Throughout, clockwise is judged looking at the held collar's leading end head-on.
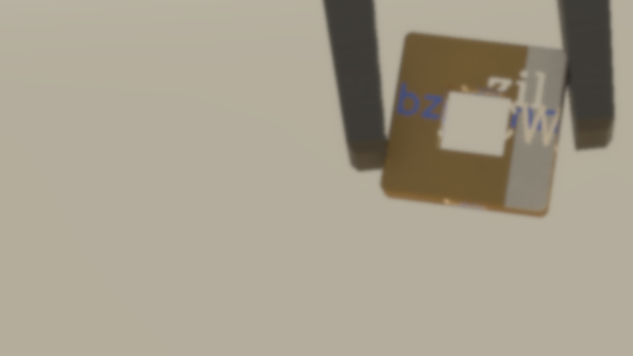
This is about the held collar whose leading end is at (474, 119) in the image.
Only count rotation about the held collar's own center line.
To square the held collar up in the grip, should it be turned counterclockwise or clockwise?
Counterclockwise
